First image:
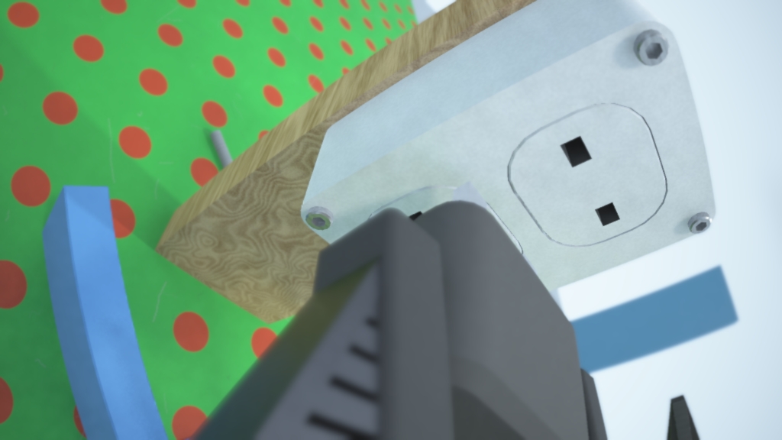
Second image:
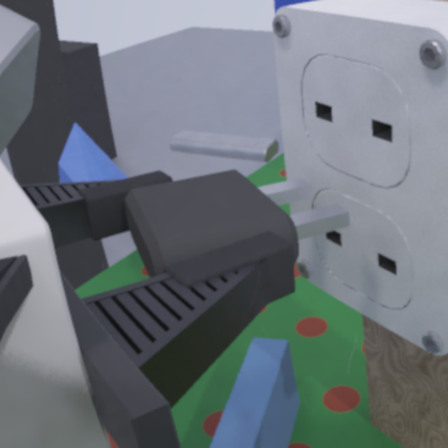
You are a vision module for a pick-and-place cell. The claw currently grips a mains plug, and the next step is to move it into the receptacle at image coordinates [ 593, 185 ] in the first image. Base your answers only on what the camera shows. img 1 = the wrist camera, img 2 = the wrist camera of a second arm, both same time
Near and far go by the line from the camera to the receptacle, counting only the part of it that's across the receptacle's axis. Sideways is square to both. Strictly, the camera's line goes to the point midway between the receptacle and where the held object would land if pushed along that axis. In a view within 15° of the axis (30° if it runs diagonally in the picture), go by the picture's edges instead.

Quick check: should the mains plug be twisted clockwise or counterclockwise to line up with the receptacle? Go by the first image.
clockwise
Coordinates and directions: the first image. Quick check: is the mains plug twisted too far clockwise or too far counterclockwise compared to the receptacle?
counterclockwise
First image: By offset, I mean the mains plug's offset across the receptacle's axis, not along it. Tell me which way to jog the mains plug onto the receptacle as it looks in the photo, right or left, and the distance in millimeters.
Right, 23 millimeters
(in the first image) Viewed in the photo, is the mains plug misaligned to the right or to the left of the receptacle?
Left
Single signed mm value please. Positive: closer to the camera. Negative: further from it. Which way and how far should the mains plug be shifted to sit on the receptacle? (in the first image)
1
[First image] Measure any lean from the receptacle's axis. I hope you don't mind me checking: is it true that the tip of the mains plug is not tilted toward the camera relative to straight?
Yes
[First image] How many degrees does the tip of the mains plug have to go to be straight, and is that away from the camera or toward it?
14°, toward the camera
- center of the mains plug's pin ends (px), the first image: [498, 231]
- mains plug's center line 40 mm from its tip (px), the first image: [499, 389]
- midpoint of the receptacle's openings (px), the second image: [351, 120]
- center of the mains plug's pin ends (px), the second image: [325, 200]
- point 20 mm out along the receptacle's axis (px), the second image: [290, 143]
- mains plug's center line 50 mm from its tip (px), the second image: [144, 241]
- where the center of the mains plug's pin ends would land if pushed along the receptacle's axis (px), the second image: [342, 191]
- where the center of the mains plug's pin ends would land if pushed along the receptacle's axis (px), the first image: [496, 210]
